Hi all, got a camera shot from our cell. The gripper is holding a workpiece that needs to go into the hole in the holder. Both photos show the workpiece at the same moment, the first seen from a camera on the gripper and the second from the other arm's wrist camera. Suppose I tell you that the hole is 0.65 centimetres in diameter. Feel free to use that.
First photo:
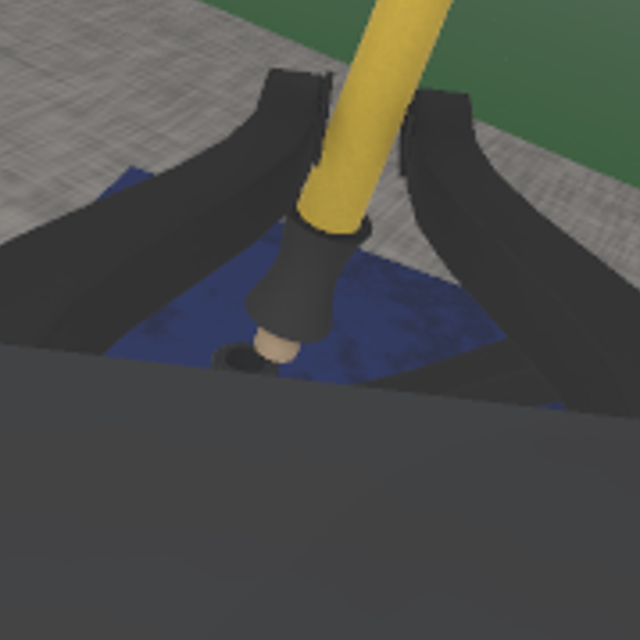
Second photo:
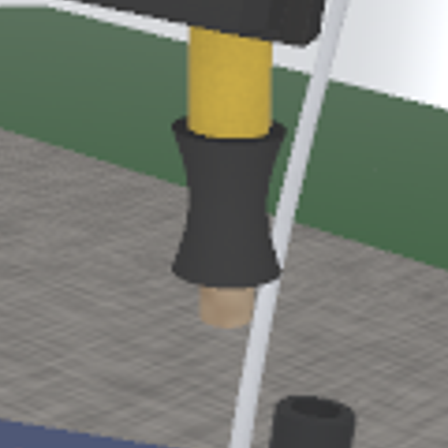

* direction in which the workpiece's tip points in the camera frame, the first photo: [-0.36, 0.88, 0.31]
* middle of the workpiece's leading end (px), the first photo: [274, 348]
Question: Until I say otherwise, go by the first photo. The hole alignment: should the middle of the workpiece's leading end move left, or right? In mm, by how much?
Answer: 3.6 mm left
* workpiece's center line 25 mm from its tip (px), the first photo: [336, 195]
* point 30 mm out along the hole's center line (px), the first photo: [284, 174]
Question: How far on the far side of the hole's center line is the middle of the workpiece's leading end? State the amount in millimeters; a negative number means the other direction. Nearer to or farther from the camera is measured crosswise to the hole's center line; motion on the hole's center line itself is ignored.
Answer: -11.4
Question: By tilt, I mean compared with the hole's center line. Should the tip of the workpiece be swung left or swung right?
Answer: It should be swung right.
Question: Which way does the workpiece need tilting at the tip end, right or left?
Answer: Right
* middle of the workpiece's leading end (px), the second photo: [225, 317]
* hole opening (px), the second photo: [316, 408]
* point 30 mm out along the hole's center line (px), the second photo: [355, 154]
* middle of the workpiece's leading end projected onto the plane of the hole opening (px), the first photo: [262, 408]
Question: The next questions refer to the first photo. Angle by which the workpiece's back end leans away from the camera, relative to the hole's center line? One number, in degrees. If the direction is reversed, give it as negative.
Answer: -4
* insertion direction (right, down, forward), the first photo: [-0.22, 0.94, 0.27]
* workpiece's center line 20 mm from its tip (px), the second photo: [229, 145]
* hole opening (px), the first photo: [246, 359]
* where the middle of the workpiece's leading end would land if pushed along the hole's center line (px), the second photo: [216, 396]
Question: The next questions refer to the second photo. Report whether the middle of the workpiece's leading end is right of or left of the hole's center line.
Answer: left
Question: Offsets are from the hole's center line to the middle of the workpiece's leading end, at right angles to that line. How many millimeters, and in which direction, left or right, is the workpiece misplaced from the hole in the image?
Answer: 11.9 mm, left
